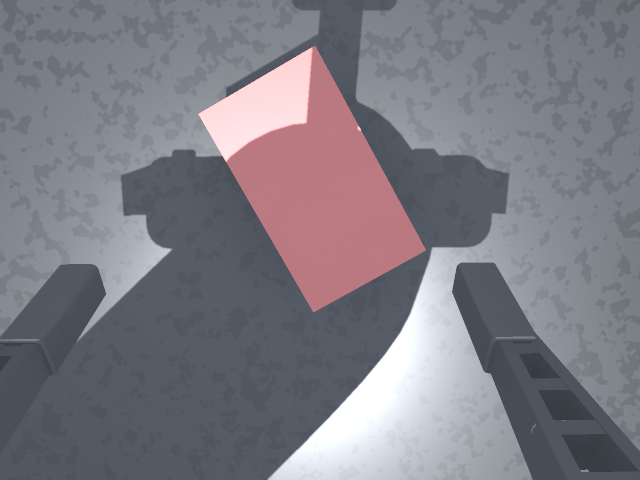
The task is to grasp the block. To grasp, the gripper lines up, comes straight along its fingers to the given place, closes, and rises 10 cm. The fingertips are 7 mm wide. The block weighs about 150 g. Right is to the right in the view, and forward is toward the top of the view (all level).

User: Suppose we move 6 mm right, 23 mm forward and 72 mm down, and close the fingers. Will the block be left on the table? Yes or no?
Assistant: No

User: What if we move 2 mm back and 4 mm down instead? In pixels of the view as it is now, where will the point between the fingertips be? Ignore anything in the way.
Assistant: [279, 282]

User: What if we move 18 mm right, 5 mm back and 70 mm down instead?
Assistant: [338, 257]

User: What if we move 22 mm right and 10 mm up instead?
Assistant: [372, 288]

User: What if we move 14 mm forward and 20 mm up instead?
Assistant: [269, 229]
